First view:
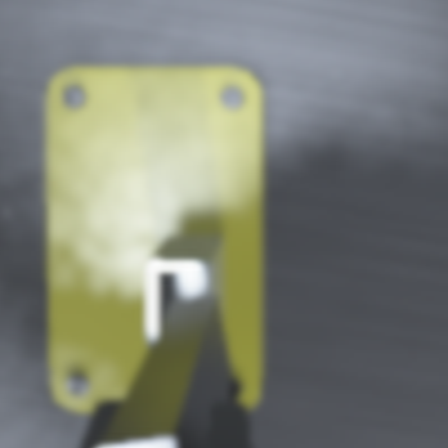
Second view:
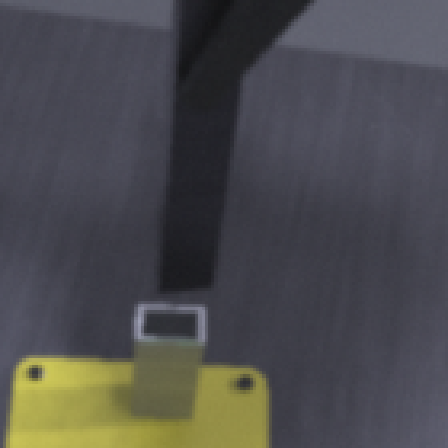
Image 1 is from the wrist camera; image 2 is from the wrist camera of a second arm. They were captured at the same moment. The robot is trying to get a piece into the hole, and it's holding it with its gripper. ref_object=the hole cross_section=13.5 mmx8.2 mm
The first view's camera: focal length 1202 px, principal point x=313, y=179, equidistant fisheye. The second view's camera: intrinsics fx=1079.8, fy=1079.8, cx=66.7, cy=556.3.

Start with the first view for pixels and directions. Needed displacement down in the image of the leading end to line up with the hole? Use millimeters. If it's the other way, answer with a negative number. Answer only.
-2.0
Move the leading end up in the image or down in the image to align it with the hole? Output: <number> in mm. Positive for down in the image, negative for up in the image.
-2.0
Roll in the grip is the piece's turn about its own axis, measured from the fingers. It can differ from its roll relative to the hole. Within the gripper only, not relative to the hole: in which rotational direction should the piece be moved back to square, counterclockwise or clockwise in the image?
Clockwise
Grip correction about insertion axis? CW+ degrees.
+11°
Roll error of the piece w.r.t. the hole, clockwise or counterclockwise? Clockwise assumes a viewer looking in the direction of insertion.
Counterclockwise
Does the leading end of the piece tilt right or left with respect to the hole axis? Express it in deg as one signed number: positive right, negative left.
-1
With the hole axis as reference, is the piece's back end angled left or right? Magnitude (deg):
Right, 1°
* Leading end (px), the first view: x=202, y=335
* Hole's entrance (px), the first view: x=179, y=309
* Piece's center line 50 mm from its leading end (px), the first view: x=173, y=426
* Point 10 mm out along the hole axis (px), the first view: x=173, y=322
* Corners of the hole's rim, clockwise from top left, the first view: x=154, y=268, x=205, y=268, x=205, y=350, x=155, y=349
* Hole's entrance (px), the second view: x=170, y=323
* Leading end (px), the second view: x=182, y=279
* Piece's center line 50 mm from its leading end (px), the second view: x=202, y=94
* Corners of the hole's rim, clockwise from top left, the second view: x=142, y=307, x=200, y=310, x=199, y=338, x=140, y=336
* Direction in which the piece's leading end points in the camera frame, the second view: [0.02, 0.45, 0.89]
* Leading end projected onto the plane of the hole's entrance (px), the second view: x=179, y=308
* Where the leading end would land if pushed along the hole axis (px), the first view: x=207, y=321
